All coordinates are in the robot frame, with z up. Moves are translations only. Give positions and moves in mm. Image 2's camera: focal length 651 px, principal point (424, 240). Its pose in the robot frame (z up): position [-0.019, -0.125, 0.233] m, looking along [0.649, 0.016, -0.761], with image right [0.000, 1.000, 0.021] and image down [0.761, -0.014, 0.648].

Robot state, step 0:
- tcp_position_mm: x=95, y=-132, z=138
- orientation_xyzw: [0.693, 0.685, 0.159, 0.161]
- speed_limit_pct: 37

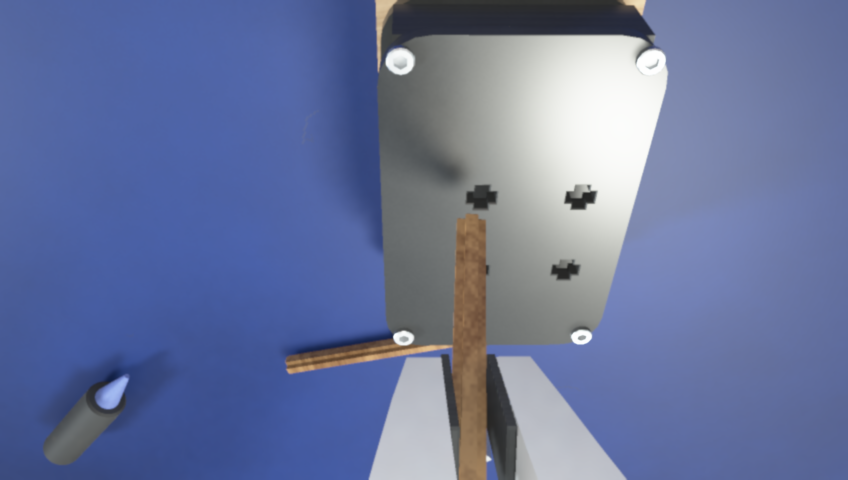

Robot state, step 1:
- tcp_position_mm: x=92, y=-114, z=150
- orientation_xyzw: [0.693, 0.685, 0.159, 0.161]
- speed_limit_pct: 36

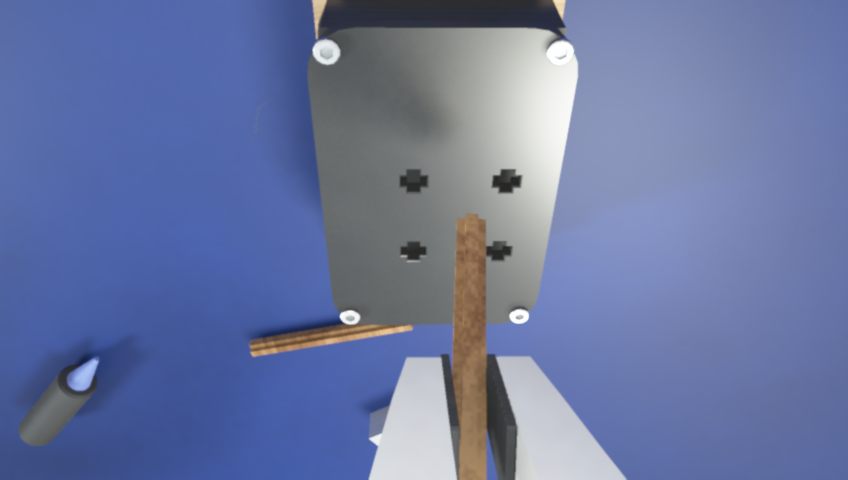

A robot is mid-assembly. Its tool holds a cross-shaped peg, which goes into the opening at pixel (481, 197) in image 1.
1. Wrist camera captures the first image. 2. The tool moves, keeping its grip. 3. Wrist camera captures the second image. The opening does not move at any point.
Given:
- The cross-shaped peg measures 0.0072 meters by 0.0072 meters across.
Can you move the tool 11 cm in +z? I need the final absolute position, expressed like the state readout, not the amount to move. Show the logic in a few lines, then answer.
Now at x=92, y=-114, z=150
Move by x=0, y=0, z=110
x: 92 + 0 = 92
y: -114 + 0 = -114
z: 150 + 110 = 260
Answer: x=92, y=-114, z=260
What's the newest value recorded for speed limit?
36%
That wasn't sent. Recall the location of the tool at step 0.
x=95, y=-132, z=138
